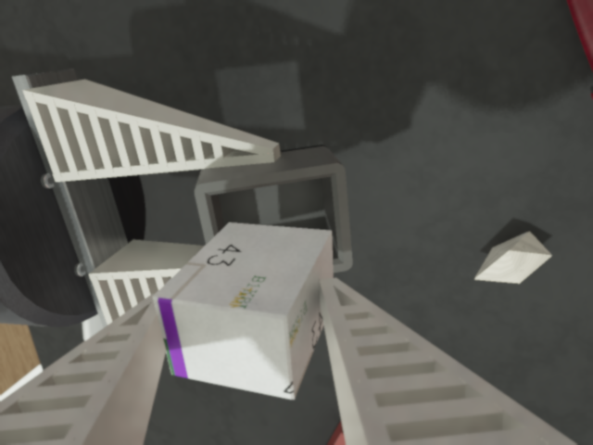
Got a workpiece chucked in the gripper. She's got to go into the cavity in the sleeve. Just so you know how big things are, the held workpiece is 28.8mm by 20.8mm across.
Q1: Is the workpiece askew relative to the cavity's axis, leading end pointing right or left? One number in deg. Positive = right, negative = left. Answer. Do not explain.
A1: 25
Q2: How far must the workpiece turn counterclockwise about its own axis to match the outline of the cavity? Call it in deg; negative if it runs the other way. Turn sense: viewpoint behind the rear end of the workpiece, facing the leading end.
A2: 3
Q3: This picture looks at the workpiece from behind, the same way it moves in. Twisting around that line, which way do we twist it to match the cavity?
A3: Counterclockwise.
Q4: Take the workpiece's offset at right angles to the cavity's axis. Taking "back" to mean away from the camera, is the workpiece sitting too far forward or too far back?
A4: too far back
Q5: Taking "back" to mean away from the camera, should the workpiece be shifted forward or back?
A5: forward
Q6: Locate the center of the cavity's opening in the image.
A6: (278, 230)
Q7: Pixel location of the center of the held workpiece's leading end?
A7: (282, 259)
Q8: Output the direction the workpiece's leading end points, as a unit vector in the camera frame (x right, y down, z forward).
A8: [0.30, -0.42, 0.86]
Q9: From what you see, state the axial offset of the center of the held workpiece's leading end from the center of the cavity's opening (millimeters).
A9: 10
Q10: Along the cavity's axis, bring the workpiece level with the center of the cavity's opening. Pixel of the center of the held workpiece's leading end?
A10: (279, 244)
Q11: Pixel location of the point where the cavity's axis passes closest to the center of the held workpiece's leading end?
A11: (280, 244)
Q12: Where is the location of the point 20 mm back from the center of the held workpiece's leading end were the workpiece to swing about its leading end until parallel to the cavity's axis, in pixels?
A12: (289, 299)
